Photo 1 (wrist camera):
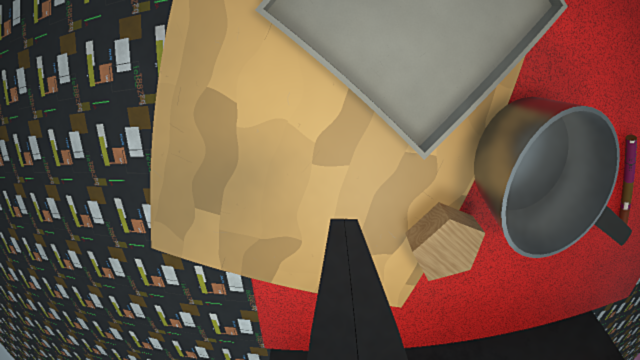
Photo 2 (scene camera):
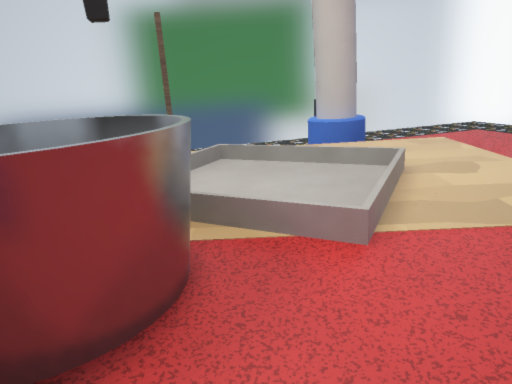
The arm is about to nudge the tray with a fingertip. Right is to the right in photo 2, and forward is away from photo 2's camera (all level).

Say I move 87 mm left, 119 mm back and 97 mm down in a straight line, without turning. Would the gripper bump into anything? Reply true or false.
false
